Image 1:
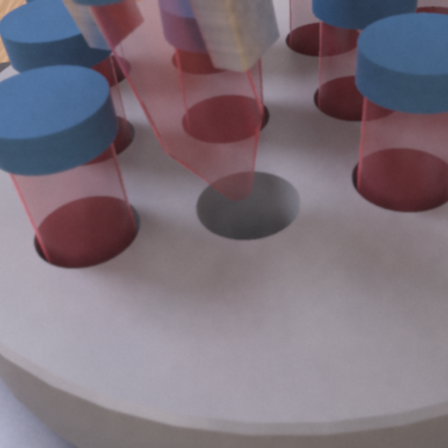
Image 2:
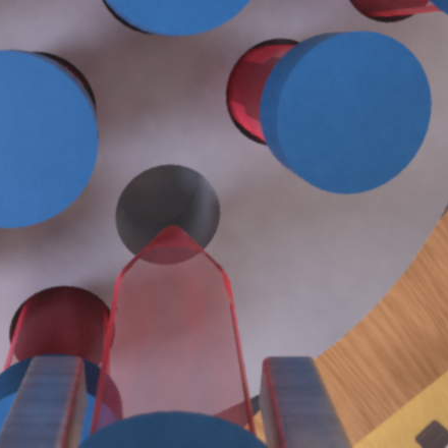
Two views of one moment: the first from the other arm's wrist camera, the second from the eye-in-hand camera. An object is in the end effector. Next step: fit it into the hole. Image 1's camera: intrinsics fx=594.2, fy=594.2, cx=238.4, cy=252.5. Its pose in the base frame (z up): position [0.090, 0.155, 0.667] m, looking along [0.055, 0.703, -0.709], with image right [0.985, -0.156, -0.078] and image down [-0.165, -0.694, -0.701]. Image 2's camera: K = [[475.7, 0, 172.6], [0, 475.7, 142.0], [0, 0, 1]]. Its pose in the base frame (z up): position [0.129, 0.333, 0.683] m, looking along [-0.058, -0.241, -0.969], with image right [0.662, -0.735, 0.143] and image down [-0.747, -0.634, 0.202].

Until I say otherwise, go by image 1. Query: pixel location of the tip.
[239, 192]

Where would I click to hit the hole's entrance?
[248, 203]

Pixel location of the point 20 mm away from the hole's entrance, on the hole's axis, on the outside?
[243, 147]

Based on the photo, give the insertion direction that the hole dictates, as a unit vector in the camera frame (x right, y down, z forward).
[0.08, 0.70, 0.71]

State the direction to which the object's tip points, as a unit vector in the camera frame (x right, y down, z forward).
[0.30, 0.63, 0.72]

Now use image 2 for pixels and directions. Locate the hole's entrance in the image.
[168, 215]

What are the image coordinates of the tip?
[173, 235]

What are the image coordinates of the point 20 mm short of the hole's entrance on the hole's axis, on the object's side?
[179, 243]

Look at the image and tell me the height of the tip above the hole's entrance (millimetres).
6.9 mm

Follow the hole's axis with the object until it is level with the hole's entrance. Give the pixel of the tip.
[169, 226]

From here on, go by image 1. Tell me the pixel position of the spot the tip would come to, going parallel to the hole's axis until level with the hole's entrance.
[241, 210]

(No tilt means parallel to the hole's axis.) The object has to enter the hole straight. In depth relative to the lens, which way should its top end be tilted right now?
Away from the lens

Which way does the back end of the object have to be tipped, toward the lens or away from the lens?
Away from the lens

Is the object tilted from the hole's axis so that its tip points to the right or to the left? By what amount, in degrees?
right, 13.3°

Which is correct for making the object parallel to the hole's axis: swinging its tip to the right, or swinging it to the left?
left

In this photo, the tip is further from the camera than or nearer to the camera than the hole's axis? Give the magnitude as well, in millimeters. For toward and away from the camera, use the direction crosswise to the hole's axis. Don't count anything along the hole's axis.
nearer, 2.7 mm

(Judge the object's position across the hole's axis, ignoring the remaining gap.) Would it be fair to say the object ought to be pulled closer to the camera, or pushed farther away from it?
pushed

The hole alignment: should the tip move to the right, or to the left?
right

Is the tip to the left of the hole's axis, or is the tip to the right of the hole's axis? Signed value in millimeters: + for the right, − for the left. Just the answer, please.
-2.0

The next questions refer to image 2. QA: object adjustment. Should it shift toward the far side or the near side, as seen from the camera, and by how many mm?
Near side, 3.3 mm

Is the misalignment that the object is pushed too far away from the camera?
Yes
